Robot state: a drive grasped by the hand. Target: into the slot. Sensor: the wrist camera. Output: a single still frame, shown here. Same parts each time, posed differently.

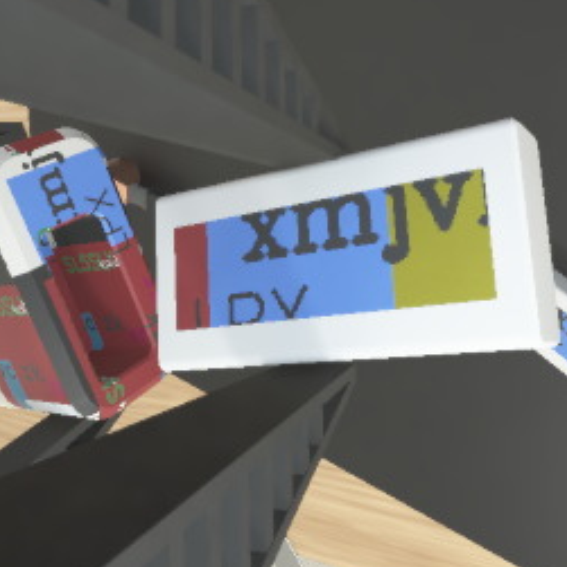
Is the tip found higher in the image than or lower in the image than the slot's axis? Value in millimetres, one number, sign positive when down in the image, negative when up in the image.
-1.9
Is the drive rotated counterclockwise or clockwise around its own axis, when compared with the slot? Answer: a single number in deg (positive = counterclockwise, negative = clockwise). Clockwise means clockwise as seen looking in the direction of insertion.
-29
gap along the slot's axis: 20.9 mm

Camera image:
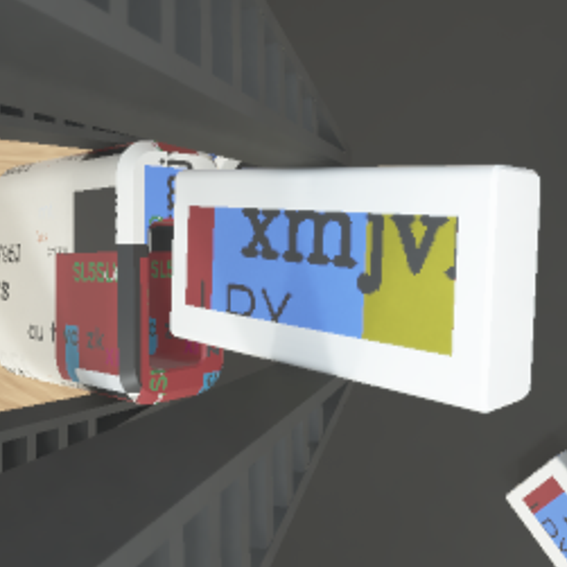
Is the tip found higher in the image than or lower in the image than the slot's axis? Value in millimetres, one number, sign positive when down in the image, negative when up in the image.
-8.9
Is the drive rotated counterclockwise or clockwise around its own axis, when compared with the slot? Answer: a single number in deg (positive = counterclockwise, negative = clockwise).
0
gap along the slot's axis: 19.8 mm

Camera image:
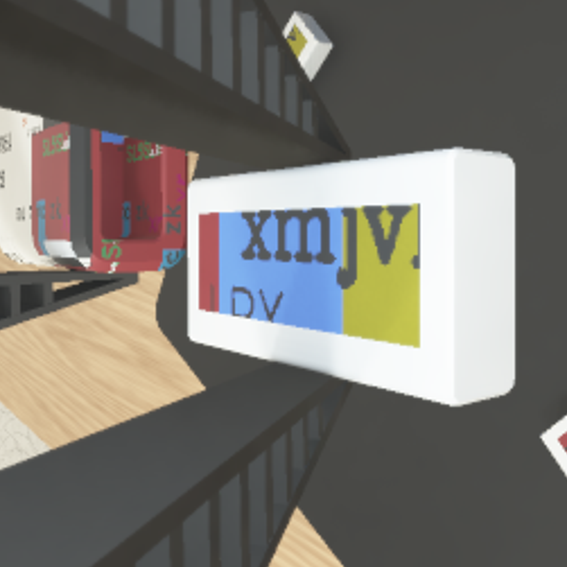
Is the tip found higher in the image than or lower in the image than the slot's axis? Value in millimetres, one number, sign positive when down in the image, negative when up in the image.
20.8
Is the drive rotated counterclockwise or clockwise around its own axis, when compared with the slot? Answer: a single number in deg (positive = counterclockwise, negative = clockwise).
0
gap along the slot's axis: 28.4 mm

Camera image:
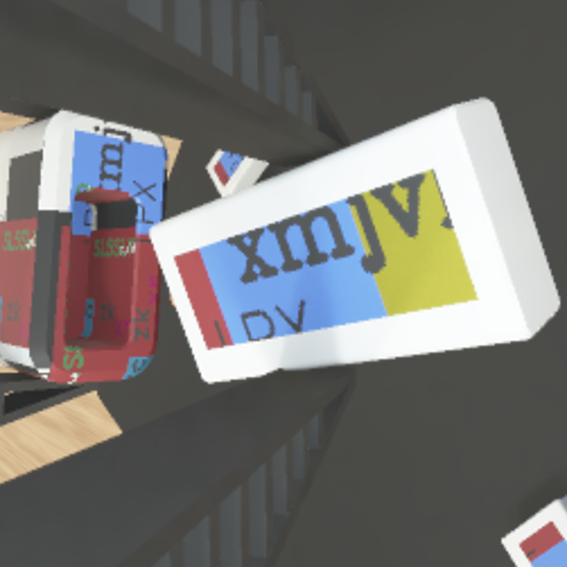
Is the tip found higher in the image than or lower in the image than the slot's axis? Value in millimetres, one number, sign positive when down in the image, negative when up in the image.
4.6
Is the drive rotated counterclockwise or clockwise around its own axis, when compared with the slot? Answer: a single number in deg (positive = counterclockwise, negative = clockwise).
21
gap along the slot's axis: 24.1 mm

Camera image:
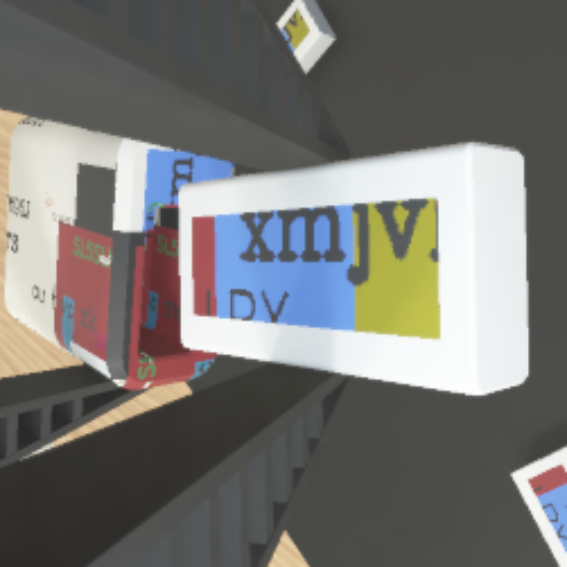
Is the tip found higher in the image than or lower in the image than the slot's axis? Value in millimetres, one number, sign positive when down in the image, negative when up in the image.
-5.8
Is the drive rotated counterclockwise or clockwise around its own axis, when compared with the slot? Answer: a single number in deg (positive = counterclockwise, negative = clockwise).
-1
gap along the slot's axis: 14.8 mm

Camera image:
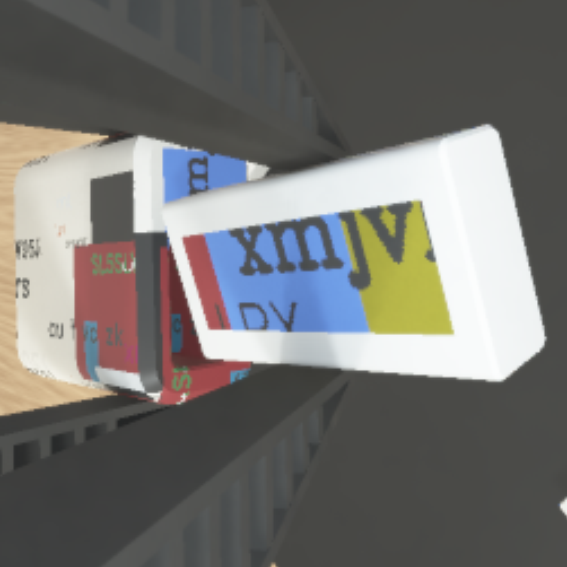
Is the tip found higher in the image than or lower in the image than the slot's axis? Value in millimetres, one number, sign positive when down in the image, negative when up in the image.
-2.6
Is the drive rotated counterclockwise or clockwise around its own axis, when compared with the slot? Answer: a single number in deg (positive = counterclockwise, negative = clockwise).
16
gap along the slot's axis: 7.0 mm

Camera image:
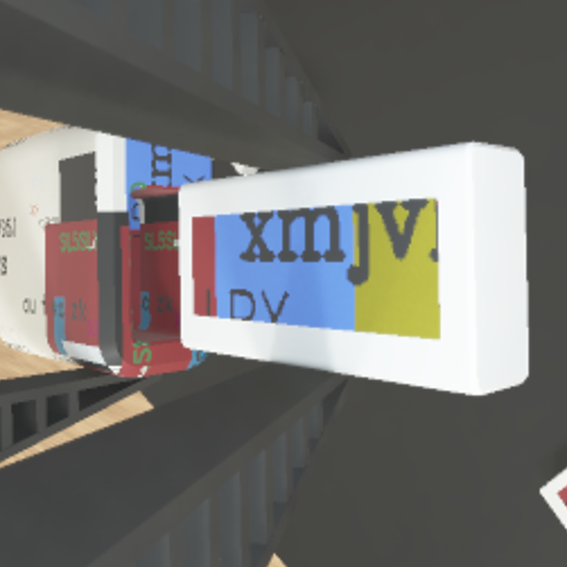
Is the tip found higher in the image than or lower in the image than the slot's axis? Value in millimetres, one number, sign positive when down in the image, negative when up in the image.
0.0
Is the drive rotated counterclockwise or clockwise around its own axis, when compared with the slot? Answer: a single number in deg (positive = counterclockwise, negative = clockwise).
0
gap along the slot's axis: 17.1 mm

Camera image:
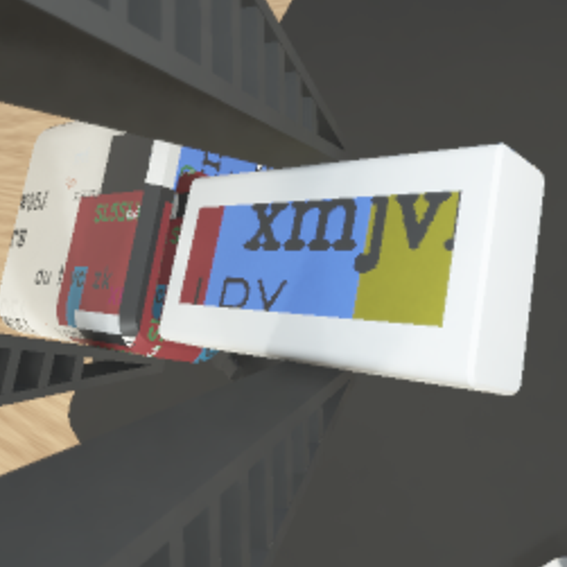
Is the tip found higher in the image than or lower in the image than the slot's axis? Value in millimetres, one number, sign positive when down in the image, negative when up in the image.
2.7
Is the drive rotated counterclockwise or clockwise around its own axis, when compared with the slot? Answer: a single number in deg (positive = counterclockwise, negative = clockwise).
-2
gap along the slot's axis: 13.2 mm
